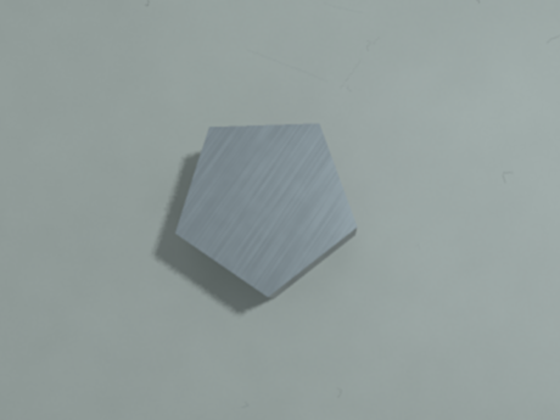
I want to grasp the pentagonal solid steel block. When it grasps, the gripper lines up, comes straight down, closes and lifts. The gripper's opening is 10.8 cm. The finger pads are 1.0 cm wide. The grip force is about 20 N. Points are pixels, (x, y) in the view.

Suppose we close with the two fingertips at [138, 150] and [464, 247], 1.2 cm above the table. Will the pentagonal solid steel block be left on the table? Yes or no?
No
